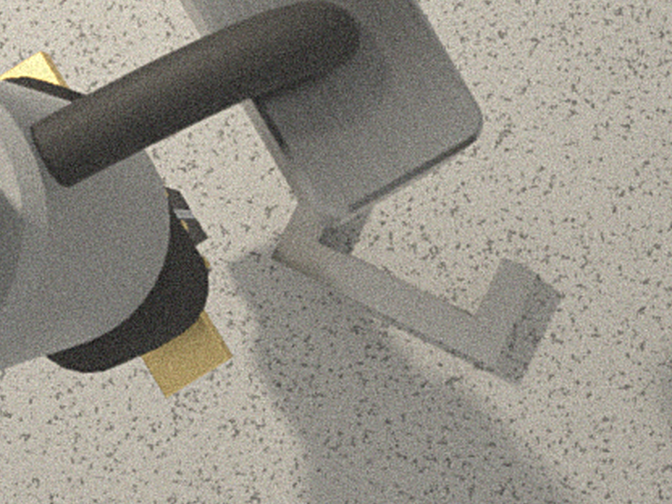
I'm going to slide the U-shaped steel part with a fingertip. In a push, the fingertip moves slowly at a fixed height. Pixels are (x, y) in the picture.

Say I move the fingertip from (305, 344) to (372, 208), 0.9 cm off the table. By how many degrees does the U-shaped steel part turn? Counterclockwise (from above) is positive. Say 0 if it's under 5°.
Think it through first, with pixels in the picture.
In the picture, it goes mostly up.
The center of mass is at (398, 278).
The push's line passes left of the center of mass.
Pushing up, left of the center of mass, turns it clockwise.
Answer: -38
